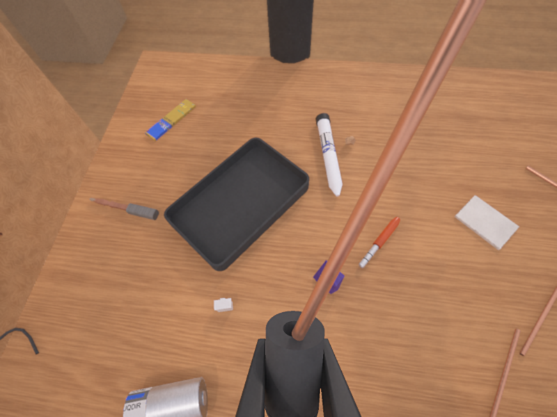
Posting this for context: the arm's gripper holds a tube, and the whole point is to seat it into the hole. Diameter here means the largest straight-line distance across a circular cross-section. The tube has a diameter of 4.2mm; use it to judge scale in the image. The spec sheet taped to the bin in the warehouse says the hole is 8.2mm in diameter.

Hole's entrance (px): (295, 328)
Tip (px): (297, 334)
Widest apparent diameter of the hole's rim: 25 px
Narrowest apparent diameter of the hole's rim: 16 px
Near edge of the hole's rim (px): (294, 337)
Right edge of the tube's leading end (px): (304, 336)
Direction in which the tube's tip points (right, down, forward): [-0.29, 0.81, 0.50]
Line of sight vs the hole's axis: 52°
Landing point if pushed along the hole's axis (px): (297, 339)
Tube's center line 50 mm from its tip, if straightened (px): (305, 181)
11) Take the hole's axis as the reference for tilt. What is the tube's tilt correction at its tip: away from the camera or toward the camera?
The tip needs 12° toward the camera.
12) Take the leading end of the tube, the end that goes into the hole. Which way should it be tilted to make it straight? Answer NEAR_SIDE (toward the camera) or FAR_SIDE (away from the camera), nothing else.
NEAR_SIDE
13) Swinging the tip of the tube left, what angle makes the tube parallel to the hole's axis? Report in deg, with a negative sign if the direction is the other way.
-17
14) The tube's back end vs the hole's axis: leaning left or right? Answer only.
Right
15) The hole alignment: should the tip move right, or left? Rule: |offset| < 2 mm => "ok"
ok
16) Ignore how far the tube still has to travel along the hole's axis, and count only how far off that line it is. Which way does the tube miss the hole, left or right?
right
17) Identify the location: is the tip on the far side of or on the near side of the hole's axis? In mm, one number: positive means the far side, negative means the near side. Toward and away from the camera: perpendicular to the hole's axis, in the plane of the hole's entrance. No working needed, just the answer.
-5.0
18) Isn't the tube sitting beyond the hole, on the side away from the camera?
No
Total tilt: 21°
